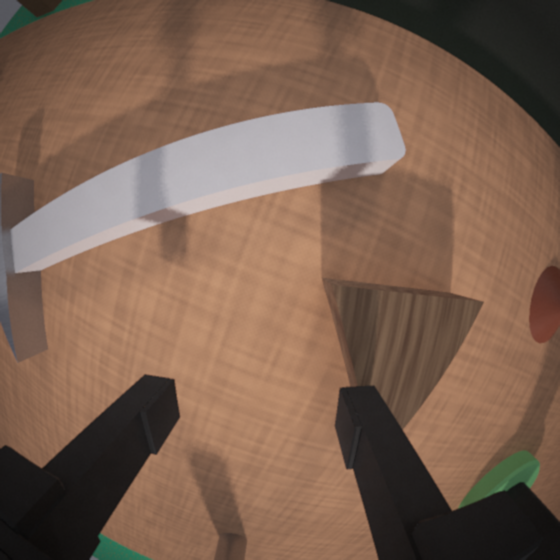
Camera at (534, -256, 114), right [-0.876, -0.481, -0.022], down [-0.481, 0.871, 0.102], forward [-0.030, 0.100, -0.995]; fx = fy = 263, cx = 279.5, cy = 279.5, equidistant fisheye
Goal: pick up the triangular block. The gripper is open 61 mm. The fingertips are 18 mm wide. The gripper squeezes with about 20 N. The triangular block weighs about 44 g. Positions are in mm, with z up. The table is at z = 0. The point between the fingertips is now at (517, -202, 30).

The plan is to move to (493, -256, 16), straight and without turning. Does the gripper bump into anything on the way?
Yes.
